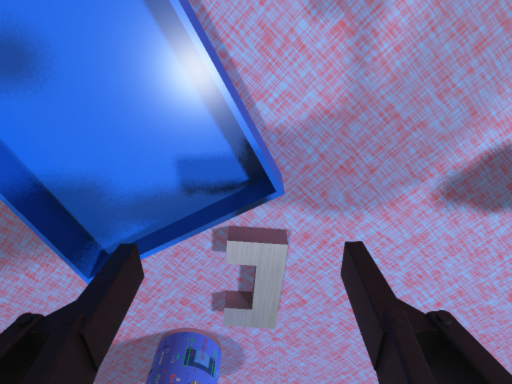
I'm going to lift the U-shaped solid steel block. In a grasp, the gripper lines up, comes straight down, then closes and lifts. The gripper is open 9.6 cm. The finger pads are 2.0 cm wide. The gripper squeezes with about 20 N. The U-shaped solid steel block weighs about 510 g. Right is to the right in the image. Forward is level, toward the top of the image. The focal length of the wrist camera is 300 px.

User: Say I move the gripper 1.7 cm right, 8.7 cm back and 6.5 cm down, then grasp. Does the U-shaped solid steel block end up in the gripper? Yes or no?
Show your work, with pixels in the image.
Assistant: Open fingertips: [209, 293] and [329, 293]
Their height above the table: 2.8 cm
Way in: clear.
Between the pads: nothing. They close 0.7 cm short of it.
Answer: No

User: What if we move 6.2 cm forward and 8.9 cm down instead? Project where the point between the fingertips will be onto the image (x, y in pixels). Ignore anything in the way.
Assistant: [246, 94]

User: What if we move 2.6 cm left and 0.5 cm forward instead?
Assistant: [185, 251]

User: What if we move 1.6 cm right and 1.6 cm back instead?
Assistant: [273, 284]

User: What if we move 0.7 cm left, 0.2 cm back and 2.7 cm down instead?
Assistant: [232, 231]
